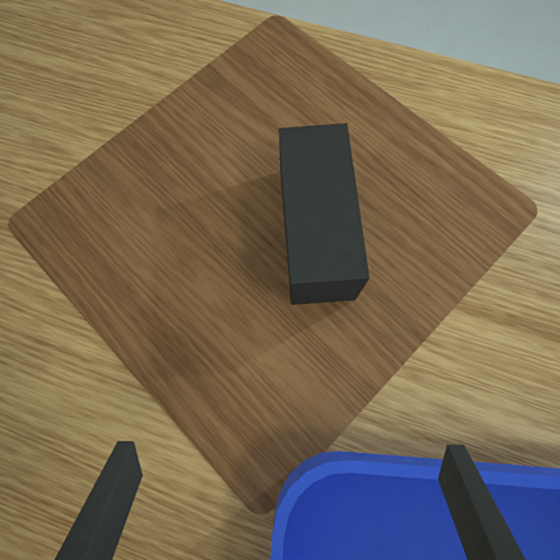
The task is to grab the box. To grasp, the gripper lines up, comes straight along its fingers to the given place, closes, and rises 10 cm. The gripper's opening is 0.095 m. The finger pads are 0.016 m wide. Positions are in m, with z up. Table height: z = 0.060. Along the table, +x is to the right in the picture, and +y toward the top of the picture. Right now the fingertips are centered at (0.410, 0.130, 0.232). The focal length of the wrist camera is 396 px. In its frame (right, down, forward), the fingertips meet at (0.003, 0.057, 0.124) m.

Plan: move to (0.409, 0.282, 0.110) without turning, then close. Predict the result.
A finger hits the box on the way in.

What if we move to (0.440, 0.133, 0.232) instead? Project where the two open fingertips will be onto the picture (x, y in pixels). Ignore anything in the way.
(230, 450) and (535, 453)
